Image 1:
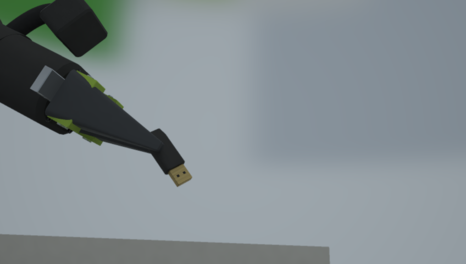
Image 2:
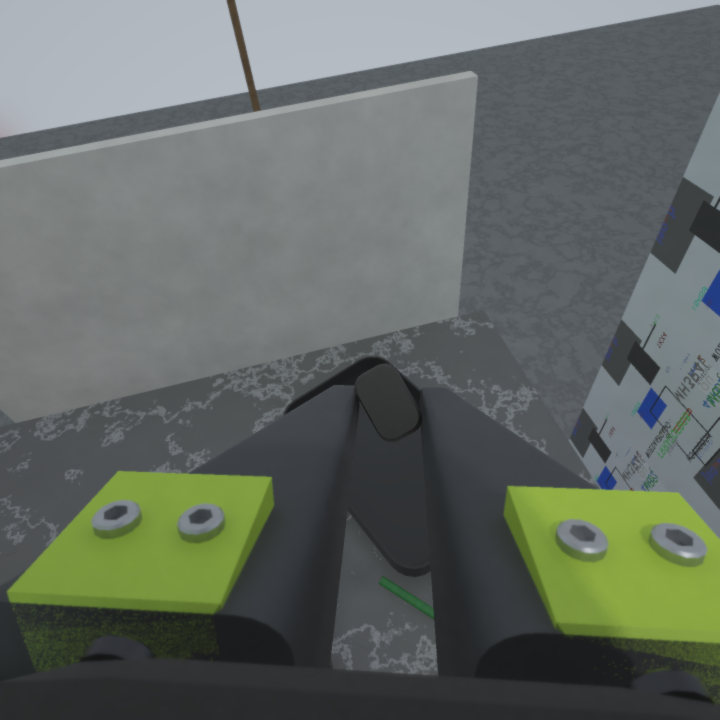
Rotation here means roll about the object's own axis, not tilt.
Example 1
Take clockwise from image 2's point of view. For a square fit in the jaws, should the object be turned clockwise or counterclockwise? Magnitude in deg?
30.7° clockwise
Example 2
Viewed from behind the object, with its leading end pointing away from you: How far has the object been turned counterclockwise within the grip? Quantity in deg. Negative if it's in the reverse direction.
30.7
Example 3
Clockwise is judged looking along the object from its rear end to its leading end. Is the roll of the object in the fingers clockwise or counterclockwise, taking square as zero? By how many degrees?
30.7° counterclockwise
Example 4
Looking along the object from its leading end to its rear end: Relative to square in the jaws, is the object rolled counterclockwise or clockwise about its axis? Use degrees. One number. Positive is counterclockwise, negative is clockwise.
-30.7
